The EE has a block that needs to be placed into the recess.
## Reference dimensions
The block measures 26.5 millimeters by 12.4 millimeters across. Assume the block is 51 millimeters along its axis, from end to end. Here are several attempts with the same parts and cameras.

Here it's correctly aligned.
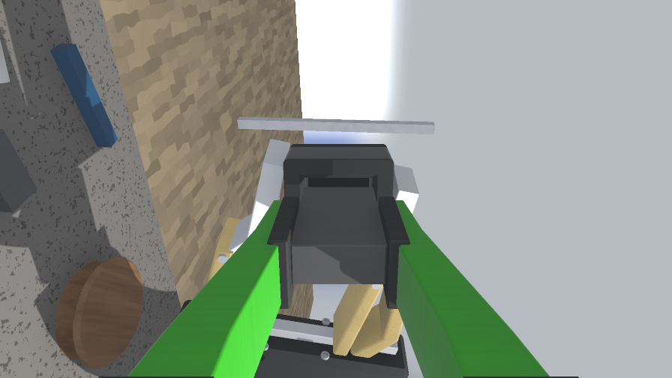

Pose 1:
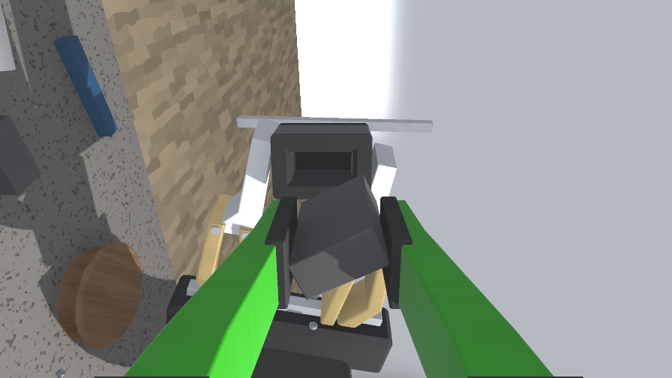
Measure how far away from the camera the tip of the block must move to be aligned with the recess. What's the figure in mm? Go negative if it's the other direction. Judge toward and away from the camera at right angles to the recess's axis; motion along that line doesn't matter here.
-5.8
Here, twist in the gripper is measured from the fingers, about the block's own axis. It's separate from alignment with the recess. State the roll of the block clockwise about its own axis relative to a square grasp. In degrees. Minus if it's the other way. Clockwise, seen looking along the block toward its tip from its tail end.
-26
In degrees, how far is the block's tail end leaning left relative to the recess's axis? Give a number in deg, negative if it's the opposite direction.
0
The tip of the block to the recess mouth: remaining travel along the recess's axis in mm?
26.2 mm
